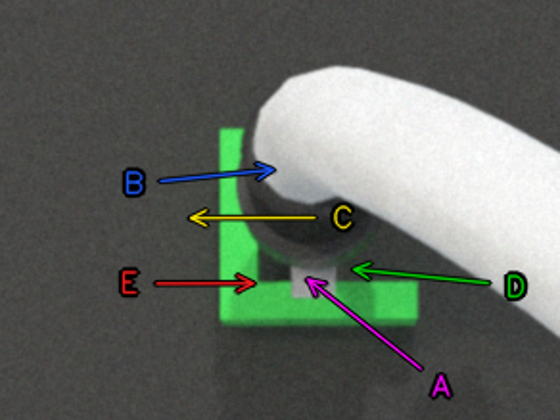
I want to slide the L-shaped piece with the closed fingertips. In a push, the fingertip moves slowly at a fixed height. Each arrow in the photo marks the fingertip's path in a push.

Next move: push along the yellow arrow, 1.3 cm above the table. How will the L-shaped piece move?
It slides, and turns counterclockwise by about 20° (seen from above).
